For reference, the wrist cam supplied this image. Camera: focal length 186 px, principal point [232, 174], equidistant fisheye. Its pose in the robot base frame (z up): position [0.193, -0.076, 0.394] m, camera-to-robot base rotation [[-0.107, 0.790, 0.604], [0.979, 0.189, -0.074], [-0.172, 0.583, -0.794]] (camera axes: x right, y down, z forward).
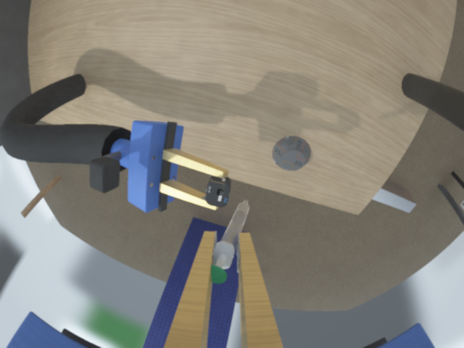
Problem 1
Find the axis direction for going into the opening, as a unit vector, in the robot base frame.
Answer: [0.36, -0.10, -0.93]
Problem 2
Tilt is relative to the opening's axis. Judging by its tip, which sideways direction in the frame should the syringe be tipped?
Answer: Left
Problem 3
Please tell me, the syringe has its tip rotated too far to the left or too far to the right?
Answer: Too far to the right.
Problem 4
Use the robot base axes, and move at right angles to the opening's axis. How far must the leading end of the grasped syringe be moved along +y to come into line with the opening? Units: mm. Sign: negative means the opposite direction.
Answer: -24.5
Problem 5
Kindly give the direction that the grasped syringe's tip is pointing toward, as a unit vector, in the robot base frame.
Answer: [0.34, 0.10, -0.93]
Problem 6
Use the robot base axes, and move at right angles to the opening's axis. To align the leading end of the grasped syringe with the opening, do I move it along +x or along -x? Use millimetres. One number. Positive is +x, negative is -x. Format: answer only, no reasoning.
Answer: 2.7
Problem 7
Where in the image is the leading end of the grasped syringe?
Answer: [246, 201]
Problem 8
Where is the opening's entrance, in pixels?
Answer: [219, 192]
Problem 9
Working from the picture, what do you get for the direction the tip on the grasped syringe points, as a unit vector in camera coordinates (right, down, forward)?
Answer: [0.23, -0.26, 0.94]
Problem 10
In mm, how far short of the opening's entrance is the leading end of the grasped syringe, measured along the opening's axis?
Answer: Can't tell exactly from this far: about 5 to 25 mm. A closer look would settle it.
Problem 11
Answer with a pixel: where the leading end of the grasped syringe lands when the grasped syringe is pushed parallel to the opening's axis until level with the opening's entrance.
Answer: [244, 192]
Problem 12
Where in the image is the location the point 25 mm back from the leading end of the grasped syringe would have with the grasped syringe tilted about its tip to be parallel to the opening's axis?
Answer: [247, 214]
